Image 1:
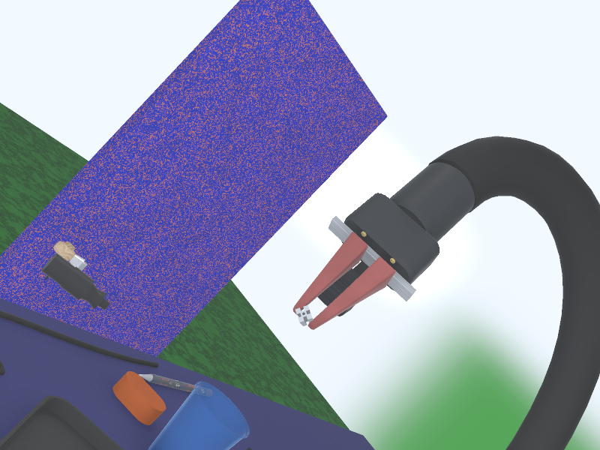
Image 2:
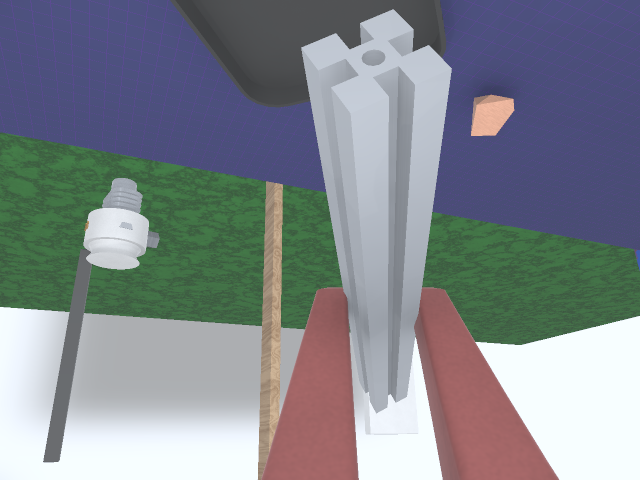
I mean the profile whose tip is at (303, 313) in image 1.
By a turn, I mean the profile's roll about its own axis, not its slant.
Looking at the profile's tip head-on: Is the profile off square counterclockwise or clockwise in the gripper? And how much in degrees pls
Clockwise, 26°

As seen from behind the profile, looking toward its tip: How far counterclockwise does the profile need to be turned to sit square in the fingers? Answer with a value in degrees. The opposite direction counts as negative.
-26

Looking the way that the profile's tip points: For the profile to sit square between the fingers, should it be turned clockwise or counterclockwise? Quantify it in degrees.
Clockwise, 26°
